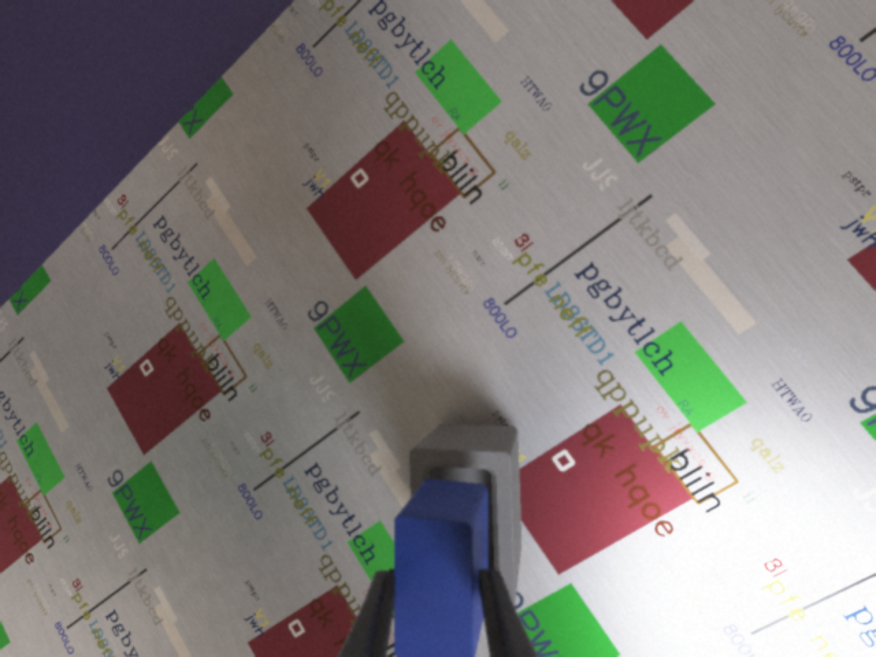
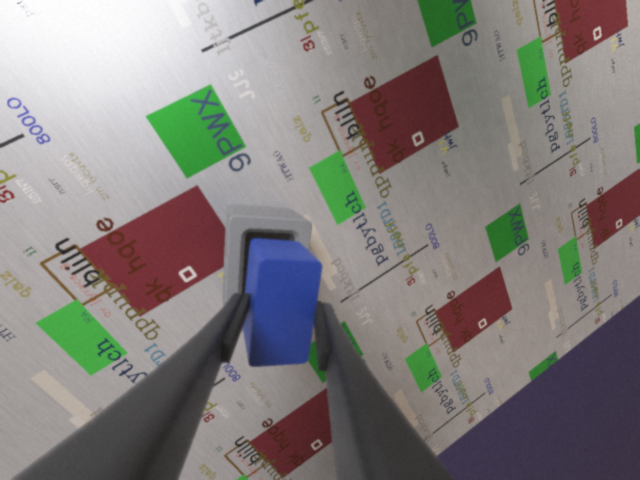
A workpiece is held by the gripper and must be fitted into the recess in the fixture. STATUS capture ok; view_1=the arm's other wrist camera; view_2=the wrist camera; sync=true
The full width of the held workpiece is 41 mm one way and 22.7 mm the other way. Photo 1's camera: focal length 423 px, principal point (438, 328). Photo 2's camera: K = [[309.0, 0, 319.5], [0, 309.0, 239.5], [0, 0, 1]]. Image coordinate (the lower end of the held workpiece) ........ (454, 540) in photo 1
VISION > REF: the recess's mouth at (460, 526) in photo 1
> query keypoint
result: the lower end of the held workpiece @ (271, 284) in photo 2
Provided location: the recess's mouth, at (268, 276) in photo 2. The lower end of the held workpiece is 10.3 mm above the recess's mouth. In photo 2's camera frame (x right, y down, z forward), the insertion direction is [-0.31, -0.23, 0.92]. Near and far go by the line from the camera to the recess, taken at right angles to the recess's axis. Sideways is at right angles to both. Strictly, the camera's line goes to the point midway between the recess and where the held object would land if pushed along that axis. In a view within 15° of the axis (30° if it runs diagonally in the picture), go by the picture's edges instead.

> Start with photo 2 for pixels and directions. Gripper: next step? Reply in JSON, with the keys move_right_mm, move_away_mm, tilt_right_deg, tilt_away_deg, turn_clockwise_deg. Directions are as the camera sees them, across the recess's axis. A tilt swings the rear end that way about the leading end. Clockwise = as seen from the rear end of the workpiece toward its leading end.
{"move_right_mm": 0.1, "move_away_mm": 0.1, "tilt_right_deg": 0, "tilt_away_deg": 0, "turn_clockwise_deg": -2}
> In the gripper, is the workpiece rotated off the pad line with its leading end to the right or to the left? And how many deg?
Left, 14°
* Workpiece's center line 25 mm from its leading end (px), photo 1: (436, 582)
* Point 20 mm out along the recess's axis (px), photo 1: (448, 554)
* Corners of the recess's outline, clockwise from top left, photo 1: (427, 467), (490, 471), (494, 587), (431, 580)
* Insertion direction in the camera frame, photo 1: [0.25, 0.00, 0.97]
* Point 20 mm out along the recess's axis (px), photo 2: (275, 292)
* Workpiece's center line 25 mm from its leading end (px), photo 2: (282, 309)
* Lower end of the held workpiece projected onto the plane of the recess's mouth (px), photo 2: (268, 276)
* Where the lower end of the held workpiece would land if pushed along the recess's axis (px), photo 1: (460, 526)
